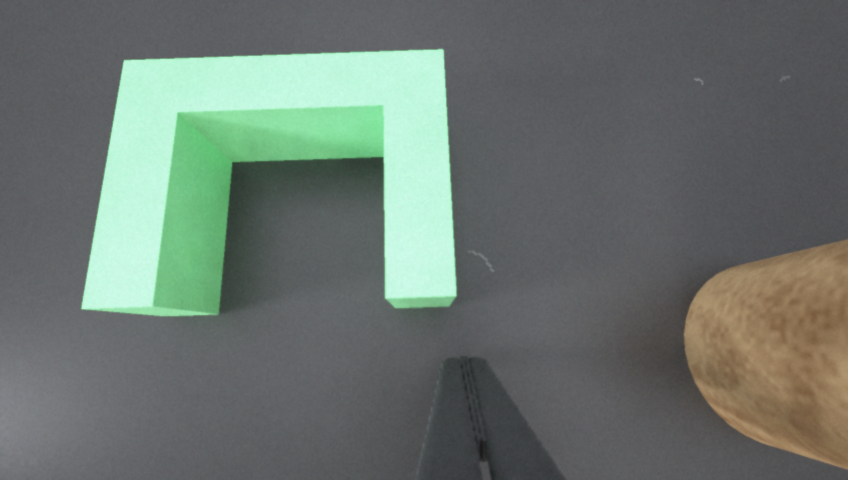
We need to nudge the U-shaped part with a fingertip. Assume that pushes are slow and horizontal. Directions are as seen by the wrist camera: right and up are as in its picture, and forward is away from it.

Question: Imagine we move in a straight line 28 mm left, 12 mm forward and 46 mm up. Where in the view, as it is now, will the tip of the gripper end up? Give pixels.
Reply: (368, 199)

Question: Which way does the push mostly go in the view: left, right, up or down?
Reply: up

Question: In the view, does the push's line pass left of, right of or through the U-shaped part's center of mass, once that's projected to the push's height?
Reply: Right of it

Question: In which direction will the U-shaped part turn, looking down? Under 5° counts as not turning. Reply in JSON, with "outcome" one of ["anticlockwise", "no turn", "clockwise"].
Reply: {"outcome": "anticlockwise"}
